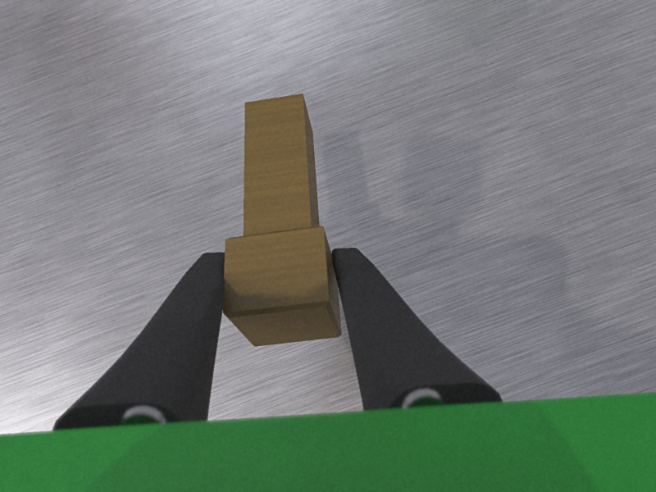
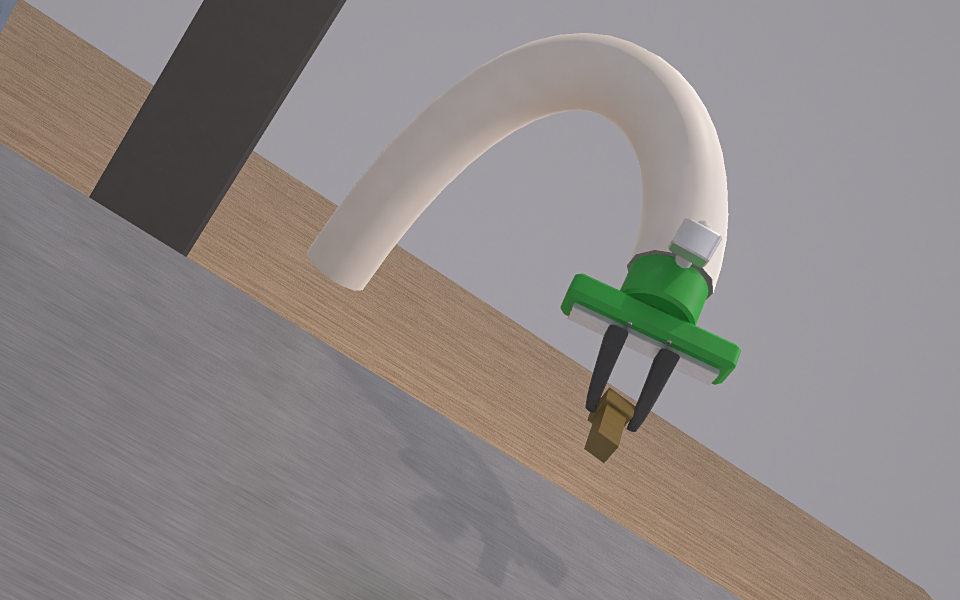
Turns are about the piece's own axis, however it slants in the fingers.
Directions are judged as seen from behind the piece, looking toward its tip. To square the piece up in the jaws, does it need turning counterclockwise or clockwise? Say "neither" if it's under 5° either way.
clockwise
